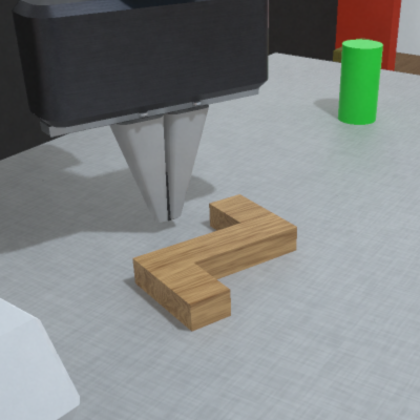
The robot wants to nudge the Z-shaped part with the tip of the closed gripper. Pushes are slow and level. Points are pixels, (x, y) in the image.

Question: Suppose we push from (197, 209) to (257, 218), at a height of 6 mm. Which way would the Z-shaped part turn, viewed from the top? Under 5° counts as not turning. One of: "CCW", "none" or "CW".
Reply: CW
